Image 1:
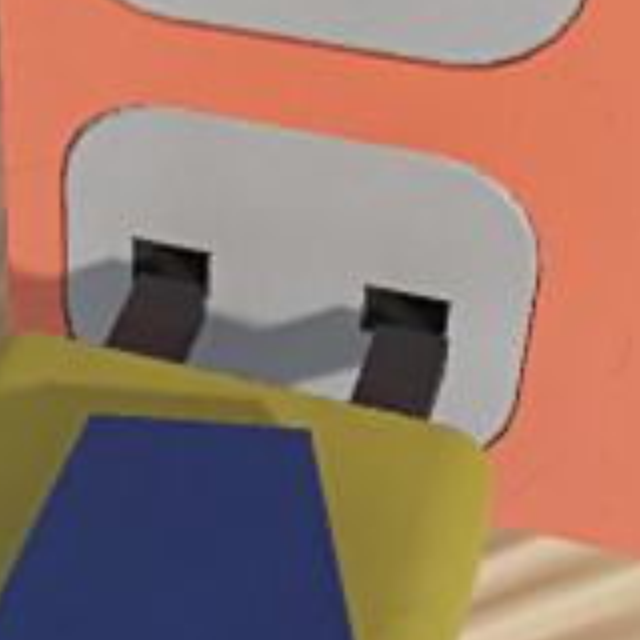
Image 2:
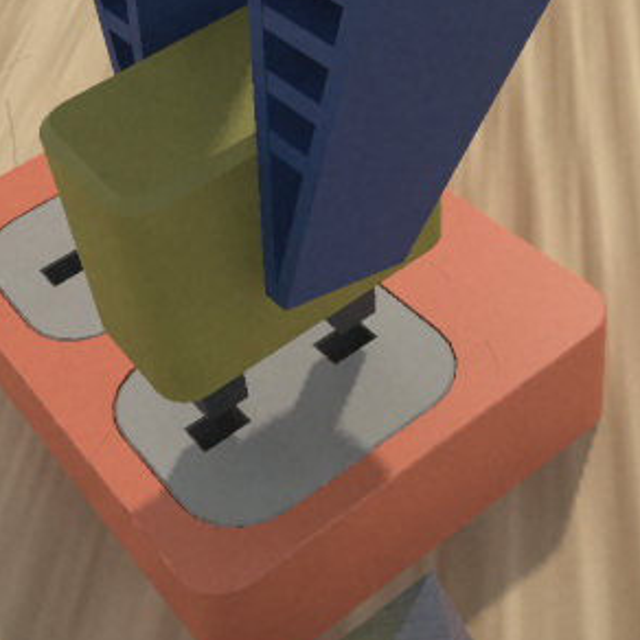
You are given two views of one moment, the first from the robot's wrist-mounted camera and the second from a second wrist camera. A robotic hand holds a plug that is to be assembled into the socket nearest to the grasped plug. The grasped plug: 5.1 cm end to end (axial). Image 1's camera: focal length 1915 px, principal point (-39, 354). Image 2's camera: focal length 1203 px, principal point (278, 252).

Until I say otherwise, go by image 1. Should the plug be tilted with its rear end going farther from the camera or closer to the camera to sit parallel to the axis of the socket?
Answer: Closer
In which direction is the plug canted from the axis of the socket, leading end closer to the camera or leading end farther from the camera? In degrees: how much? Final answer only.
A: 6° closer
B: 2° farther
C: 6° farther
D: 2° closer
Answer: A
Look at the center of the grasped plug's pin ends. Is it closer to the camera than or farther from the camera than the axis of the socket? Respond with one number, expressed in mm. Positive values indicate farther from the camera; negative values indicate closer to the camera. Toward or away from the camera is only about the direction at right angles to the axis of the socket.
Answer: -0.5
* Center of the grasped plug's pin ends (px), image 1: (291, 317)
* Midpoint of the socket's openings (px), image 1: (285, 291)
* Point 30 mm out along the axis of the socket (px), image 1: (183, 507)
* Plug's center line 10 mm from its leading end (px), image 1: (259, 394)
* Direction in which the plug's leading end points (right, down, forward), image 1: [0.39, -0.68, 0.62]
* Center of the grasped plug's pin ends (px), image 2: (287, 358)
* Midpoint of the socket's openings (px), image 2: (282, 382)
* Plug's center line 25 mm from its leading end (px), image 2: (268, 234)
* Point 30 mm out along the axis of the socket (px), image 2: (244, 221)
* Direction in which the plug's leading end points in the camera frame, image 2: [0.10, 0.67, 0.74]
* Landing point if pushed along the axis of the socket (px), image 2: (291, 375)
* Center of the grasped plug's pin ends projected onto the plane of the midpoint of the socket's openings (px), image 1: (301, 294)
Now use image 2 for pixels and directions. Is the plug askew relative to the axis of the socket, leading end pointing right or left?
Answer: Left
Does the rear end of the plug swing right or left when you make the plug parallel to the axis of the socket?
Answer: Left
